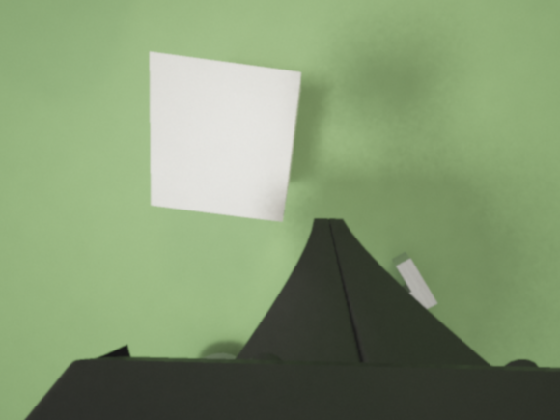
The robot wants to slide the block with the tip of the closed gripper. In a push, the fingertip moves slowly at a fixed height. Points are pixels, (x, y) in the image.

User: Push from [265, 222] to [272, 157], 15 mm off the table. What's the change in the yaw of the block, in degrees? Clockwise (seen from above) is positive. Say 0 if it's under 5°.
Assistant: -16
